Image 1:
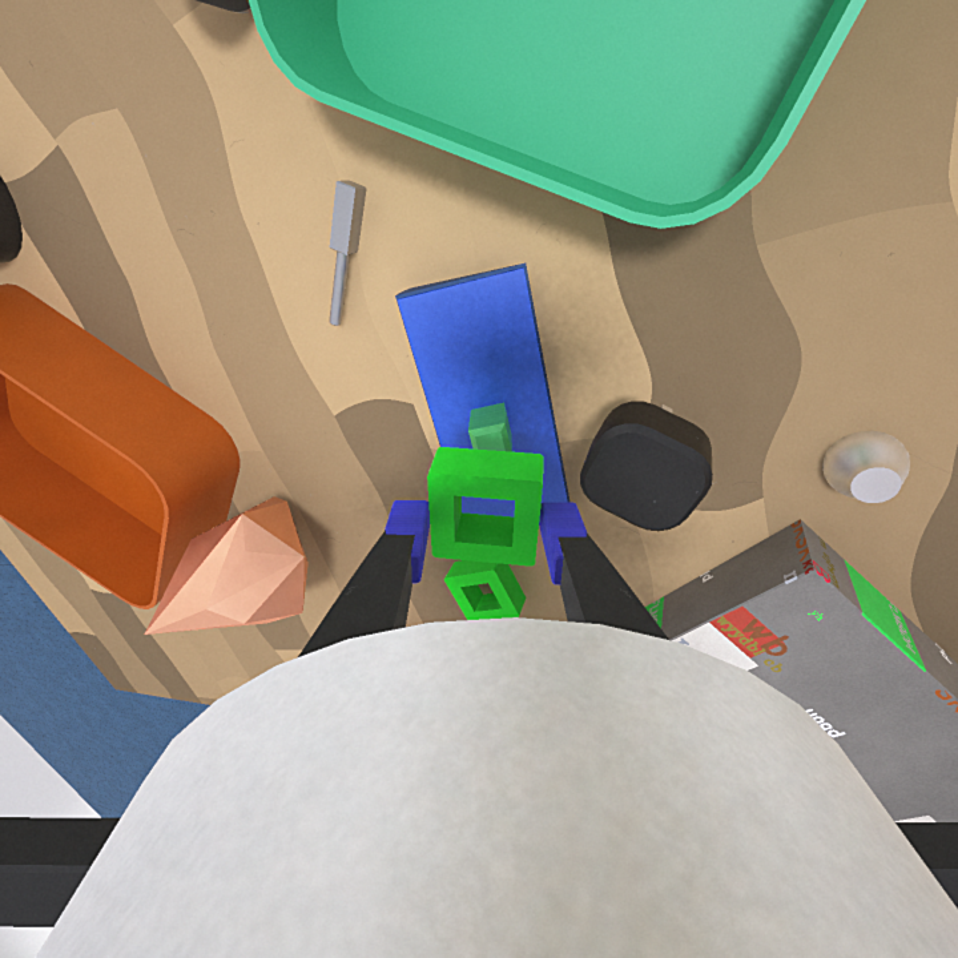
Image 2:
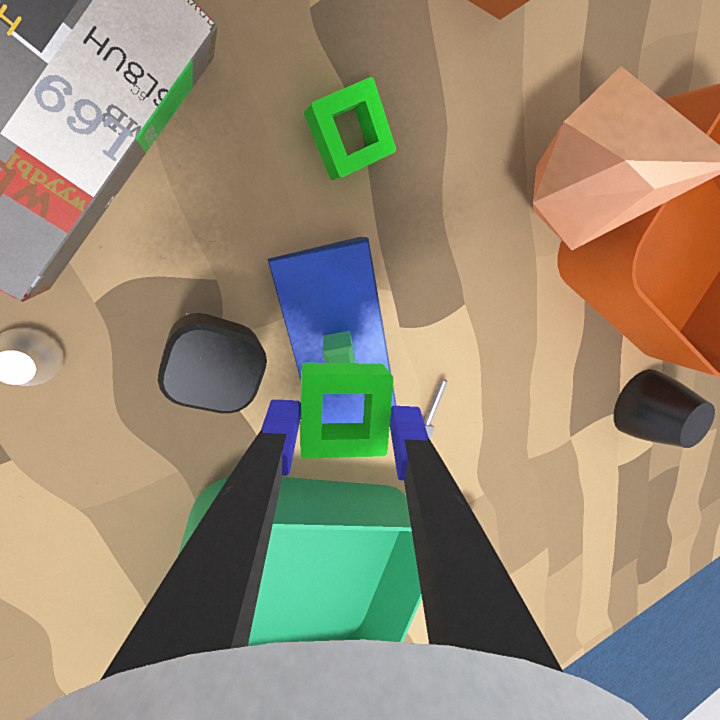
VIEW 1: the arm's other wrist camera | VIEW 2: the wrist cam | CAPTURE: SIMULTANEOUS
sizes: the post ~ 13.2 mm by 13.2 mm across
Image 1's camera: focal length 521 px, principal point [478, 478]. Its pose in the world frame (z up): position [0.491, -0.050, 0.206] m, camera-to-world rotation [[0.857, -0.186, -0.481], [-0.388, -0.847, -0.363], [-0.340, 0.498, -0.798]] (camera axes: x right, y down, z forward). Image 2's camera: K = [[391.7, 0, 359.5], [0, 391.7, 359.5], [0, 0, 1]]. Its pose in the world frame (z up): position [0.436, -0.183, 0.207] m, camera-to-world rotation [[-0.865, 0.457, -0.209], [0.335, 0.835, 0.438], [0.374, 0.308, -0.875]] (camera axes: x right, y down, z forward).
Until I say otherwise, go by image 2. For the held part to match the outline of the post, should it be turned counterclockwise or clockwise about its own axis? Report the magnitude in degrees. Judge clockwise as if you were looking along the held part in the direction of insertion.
Counterclockwise, 14.6°
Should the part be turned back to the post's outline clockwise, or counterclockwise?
counterclockwise
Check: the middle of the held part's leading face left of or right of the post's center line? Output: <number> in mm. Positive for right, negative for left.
0.1
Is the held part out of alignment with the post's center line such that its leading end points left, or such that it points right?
Left
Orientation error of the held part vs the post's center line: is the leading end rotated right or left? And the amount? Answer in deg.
Left, 5.8°
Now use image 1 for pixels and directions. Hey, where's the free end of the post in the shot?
[490, 445]
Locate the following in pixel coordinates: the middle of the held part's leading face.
[488, 493]
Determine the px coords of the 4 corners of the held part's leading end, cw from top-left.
[436, 445], [544, 453], [536, 535], [440, 527]
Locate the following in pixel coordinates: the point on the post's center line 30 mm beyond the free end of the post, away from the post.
[489, 486]
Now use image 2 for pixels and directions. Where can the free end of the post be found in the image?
[340, 364]
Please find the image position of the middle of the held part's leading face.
[342, 402]
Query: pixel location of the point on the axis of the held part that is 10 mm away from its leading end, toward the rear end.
[345, 413]
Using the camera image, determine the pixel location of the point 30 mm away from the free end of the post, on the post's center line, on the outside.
[341, 395]
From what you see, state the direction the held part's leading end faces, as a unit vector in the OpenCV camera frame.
[-0.16, -0.26, 0.95]
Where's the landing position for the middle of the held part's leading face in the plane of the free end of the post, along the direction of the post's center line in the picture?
[340, 364]
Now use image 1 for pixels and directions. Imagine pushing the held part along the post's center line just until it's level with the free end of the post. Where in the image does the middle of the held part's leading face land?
[490, 445]
